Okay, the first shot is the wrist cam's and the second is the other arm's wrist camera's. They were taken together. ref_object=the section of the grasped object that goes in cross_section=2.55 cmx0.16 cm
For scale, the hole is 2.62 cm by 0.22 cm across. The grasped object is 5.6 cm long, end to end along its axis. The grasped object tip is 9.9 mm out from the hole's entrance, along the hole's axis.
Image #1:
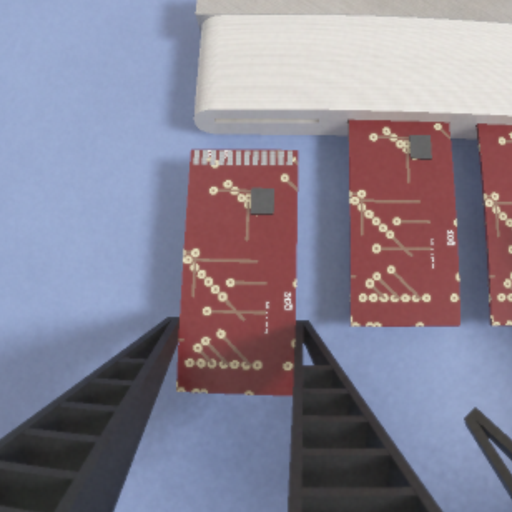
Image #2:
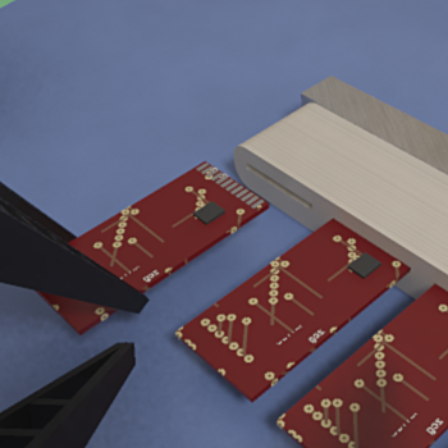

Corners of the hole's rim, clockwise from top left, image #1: [214, 118], [319, 119], [319, 122], [215, 122]
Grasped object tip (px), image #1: [244, 150]
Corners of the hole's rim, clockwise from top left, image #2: [245, 161], [312, 204], [312, 210], [246, 168]
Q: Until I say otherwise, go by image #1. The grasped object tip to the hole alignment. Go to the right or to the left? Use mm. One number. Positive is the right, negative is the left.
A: 5
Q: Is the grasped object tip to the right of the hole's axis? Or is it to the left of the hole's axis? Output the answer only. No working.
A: Left
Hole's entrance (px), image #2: [278, 185]
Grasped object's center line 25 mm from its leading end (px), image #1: [240, 253]
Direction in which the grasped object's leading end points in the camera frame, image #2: [0.70, -0.50, 0.51]
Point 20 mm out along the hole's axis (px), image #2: [220, 223]
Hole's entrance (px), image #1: [266, 120]
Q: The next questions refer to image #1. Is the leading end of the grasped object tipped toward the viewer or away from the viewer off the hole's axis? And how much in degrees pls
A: 0.0°
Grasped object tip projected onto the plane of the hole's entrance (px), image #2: [264, 165]
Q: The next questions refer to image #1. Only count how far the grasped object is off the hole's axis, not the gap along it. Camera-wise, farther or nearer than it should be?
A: Nearer
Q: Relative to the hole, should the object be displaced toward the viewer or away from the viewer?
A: Away from the viewer
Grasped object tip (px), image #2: [236, 183]
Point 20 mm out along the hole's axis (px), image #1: [264, 197]
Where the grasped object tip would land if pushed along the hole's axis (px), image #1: [246, 112]
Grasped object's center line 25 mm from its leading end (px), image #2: [159, 232]
